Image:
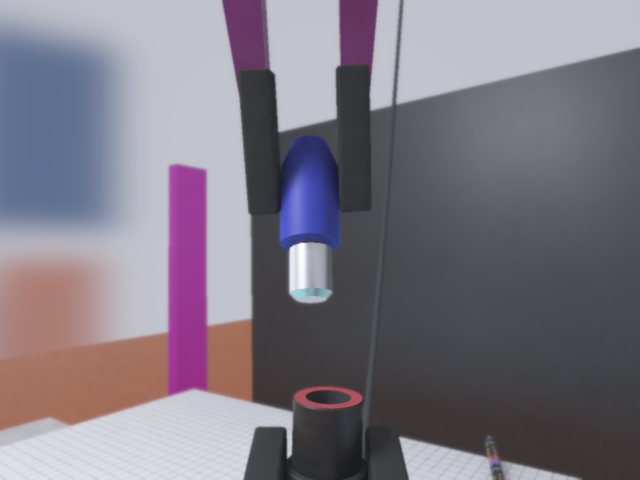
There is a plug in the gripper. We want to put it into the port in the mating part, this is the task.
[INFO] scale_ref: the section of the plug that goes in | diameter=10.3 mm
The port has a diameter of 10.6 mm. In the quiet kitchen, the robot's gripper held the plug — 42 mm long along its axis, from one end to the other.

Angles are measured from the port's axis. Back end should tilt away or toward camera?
toward
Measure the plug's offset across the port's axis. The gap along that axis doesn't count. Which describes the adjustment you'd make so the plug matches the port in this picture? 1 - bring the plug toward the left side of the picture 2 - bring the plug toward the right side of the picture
2
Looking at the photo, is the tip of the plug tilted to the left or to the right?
To the right.
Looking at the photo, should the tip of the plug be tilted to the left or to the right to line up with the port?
To the left.
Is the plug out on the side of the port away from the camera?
Yes
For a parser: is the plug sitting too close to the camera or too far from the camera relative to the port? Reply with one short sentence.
It is too far from the camera.
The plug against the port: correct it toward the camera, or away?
toward the camera
